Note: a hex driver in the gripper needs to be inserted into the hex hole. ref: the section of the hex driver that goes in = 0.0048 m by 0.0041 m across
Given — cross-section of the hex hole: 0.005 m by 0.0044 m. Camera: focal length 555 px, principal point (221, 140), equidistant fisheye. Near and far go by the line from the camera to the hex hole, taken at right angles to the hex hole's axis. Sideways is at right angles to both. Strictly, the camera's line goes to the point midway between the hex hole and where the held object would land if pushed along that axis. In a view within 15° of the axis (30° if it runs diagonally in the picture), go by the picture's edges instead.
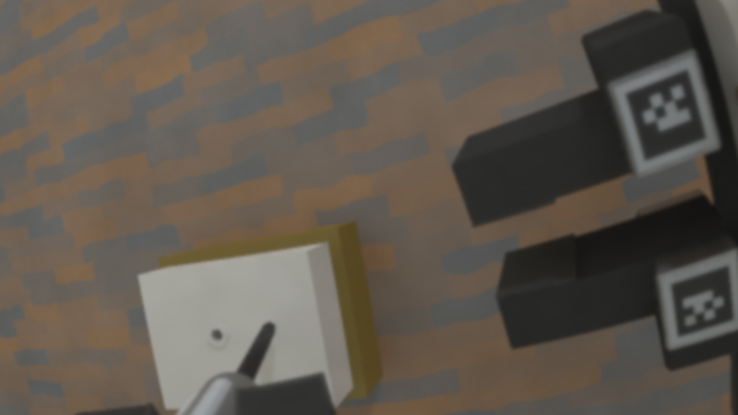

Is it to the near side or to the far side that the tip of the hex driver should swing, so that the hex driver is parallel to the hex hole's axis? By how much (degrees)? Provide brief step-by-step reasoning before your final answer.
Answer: Tip at (269, 327)
50 mm back along its center line: (249, 367)
If it were straight, that would be at (185, 377)
The difference has a component of 53.5 px to the near side
At about 3.25 px/mm, that's 53.5 / 3.25 = 16.5 mm
Its tail end leans asin(16.5 / 50) = 19° that way, so its tip points to the far side
Final answer: 19 degrees to the near side
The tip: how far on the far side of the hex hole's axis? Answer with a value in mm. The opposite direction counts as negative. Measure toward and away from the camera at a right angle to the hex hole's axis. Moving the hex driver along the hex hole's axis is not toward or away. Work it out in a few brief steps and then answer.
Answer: Tip at (269, 327), hex hole at (216, 335)
Gap along the axis ≈ 4.2 mm
Pushed straight in, it lands at (274, 324)
Its miss has a component of 55.6 px to the near side
Scale that way ≈ 2.46 px/mm
Offset = 55.6 / 2.46 = 22.6 mm
Final answer: -22.6
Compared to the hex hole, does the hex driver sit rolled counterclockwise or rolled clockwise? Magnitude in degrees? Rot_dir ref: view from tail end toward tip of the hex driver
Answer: Can't tell exactly from this view: somewhere between 10 degrees clockwise and 26 degrees counterclockwise. I'd look again from closer, or from another side.
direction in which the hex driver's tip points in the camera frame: [0.18, 0.14, 0.97]
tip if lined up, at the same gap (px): (210, 338)
